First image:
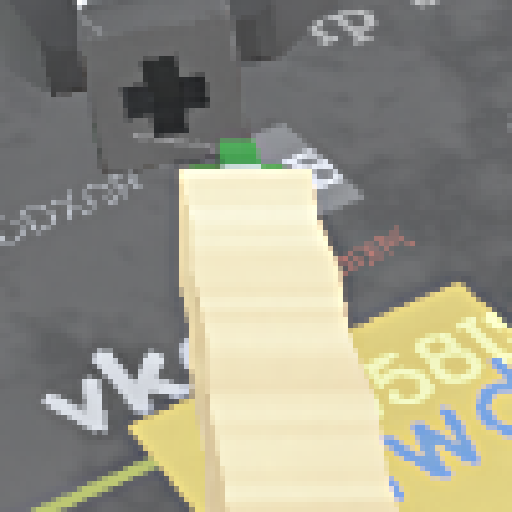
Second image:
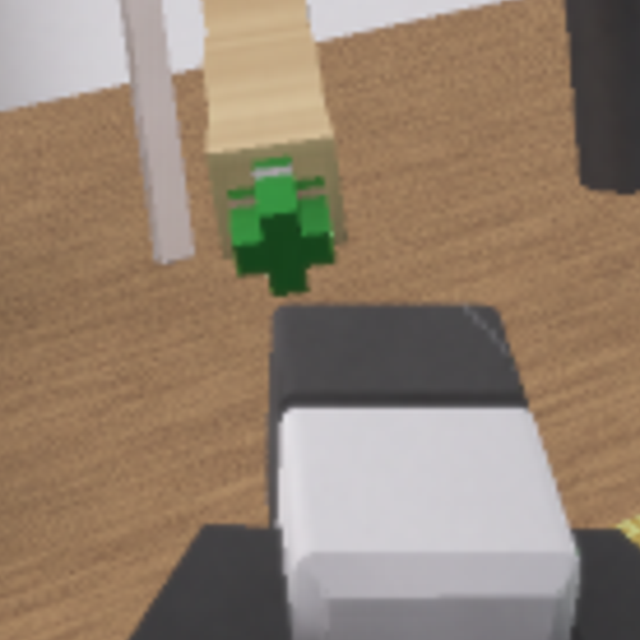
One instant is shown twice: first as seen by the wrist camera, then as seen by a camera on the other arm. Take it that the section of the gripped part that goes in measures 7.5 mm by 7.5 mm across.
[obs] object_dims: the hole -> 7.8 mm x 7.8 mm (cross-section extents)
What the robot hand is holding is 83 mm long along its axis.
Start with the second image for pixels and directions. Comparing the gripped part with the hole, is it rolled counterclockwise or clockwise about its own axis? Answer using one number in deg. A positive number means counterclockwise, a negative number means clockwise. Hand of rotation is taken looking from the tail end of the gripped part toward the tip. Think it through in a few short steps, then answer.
Across its tip, its midline runs from (234, 262) to (334, 247)
Matched to the hole, that would run from (233, 254) to (334, 255)
So it's rolled about 10° clockwise
So: -10

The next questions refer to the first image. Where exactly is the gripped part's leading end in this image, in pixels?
(235, 179)

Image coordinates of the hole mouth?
(165, 96)

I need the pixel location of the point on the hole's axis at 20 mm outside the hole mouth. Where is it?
(176, 191)

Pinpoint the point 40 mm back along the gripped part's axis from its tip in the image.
(286, 452)

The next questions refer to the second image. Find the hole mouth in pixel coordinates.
(379, 395)

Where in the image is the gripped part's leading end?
(284, 255)

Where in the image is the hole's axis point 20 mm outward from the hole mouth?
(349, 235)

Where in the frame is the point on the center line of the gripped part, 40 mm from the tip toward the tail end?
(259, 38)

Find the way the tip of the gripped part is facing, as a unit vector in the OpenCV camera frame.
[0.02, 0.46, -0.89]

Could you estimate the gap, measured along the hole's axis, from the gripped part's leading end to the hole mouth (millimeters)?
18.3 mm

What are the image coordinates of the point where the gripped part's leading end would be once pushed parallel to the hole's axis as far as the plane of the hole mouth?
(301, 403)

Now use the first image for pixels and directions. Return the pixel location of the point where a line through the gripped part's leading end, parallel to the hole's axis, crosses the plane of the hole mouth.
(219, 94)
